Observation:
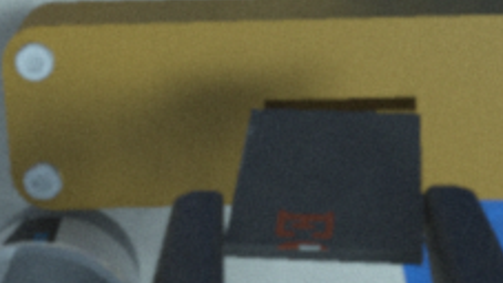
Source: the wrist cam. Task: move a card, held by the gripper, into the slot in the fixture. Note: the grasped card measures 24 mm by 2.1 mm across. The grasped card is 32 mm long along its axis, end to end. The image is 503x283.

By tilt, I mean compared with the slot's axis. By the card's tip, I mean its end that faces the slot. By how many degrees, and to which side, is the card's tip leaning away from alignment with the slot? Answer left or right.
9 degrees, right

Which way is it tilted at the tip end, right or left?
right

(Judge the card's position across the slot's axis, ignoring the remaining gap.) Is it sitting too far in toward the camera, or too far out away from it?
Too far in toward the camera

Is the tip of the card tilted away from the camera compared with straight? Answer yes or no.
no

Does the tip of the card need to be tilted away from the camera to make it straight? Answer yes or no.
yes

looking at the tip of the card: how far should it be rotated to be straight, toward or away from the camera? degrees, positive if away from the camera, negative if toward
+11°

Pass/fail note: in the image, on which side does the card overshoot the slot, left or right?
Left

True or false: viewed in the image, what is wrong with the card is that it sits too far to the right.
False

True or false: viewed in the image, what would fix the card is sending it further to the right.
True
